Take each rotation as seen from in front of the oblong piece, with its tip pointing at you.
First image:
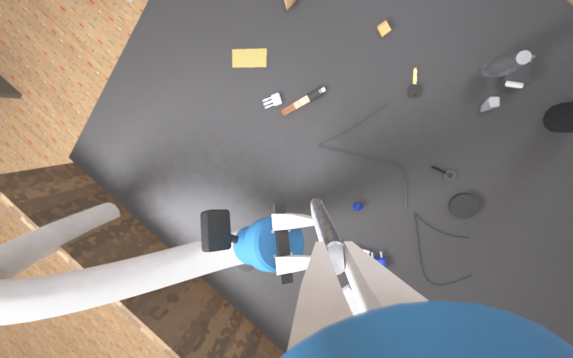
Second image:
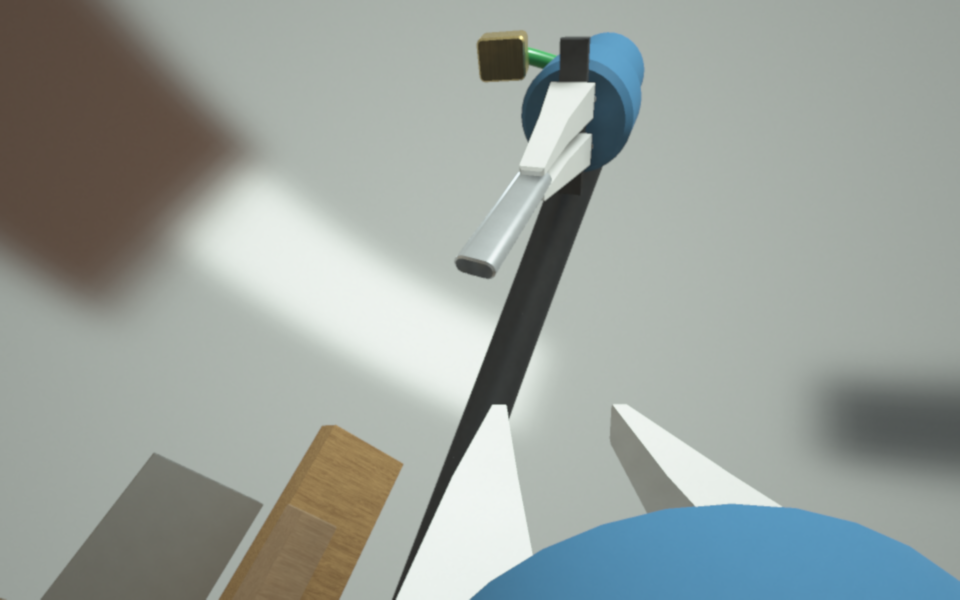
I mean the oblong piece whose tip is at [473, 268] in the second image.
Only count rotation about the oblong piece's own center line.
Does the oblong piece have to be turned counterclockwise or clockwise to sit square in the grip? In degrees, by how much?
6° counterclockwise
